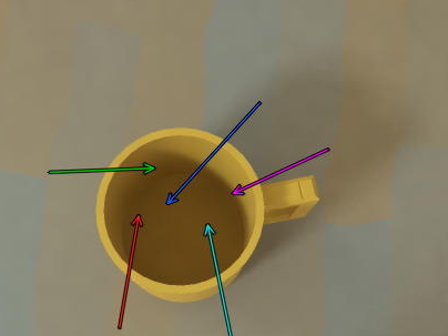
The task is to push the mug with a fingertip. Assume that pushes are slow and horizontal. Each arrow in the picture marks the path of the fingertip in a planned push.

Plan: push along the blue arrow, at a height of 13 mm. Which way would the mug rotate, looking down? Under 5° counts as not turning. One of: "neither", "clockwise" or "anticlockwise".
anticlockwise
